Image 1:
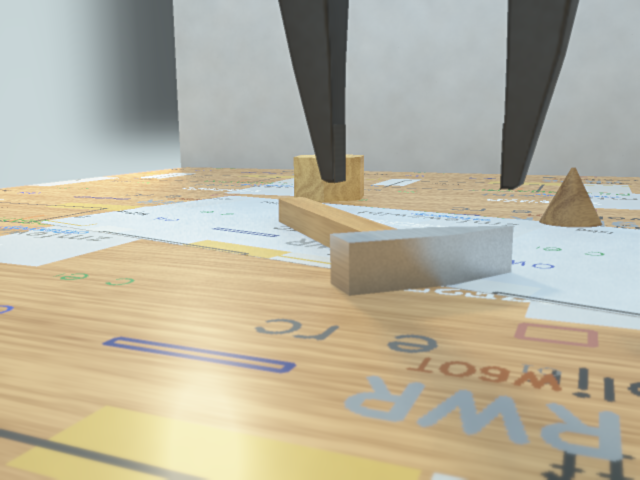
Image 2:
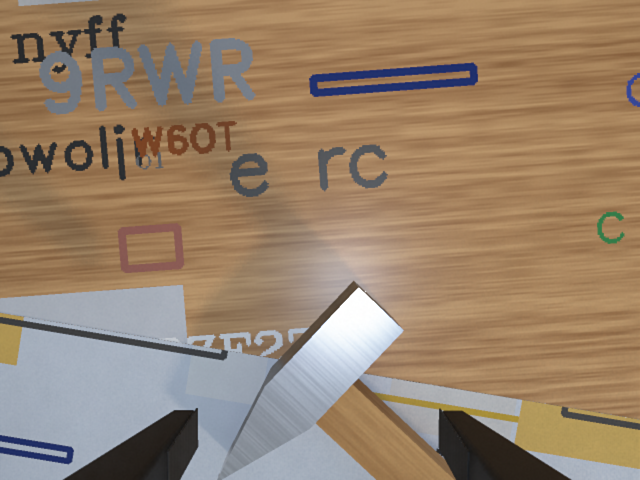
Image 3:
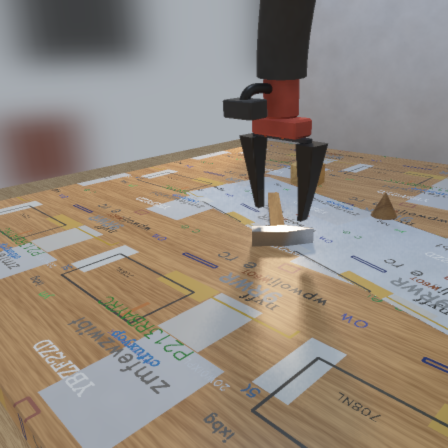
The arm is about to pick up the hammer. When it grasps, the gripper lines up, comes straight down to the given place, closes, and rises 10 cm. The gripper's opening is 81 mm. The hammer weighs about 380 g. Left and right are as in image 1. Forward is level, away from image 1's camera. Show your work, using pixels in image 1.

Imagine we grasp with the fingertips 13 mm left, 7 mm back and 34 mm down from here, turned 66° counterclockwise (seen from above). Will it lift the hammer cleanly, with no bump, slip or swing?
Open fingertips: (324, 271) and (445, 247)
Their height above the table: 11 mm
Way in: clear.
The fingers overlap it by 13 mm from their tips.
Width at the pads: 64 mm
Once gripped, the pads press on it about 20° from head-on.
Weight: about 380 g
Center of mass: (400, 252), 9 mm horizontally from the middle of where it's gripped
The pads can hold that.
Answer: Yes.
